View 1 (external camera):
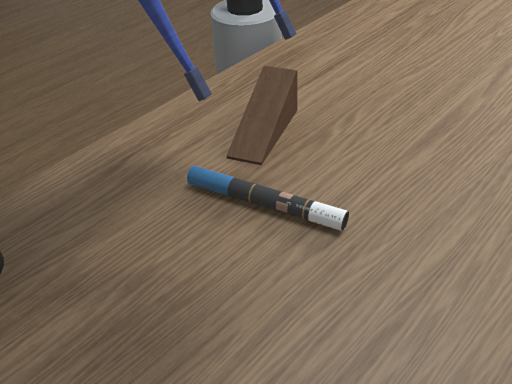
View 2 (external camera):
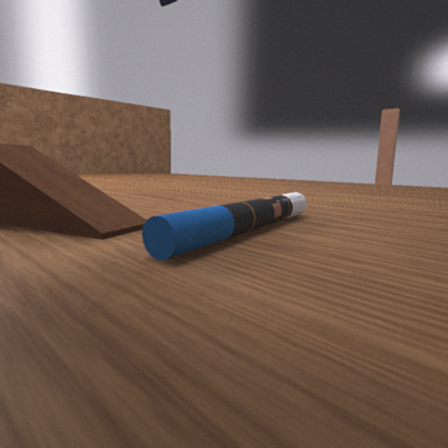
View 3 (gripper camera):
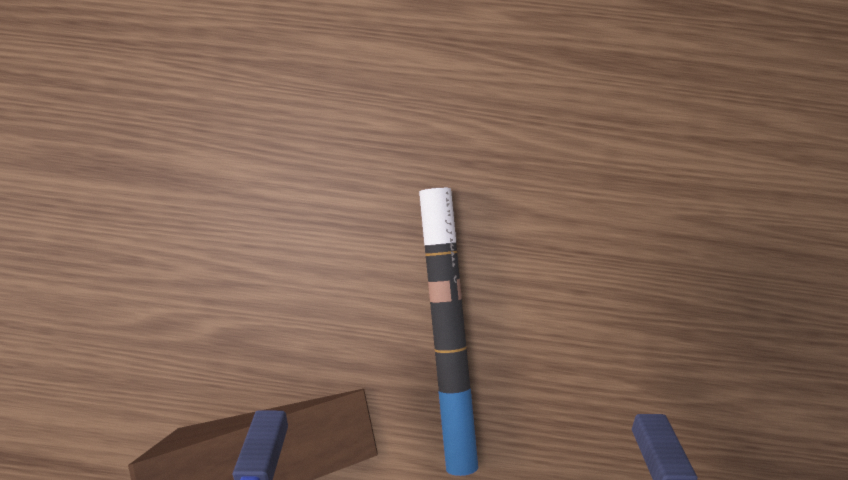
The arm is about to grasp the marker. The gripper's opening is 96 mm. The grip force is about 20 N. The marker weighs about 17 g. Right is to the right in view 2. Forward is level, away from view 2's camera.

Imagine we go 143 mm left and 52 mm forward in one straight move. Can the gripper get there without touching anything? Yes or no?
Yes
